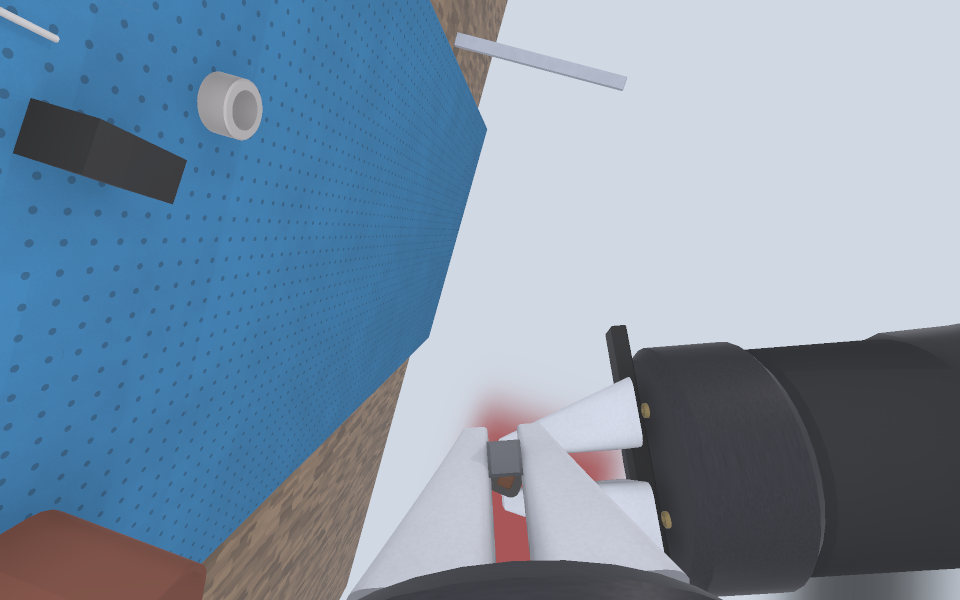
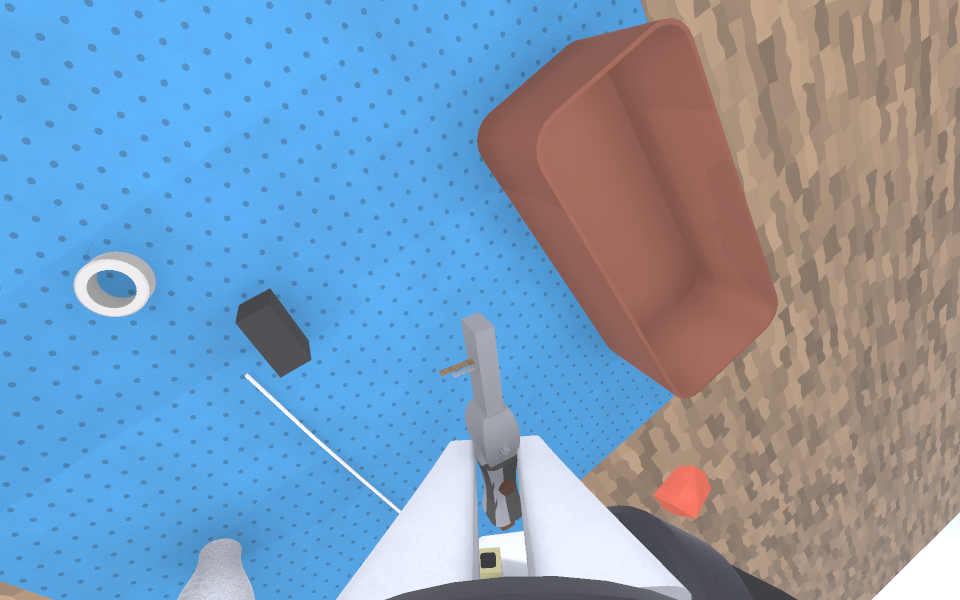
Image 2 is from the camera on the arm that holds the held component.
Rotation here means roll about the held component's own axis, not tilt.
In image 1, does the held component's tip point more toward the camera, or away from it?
toward
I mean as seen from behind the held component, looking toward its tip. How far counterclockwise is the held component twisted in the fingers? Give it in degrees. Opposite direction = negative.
25
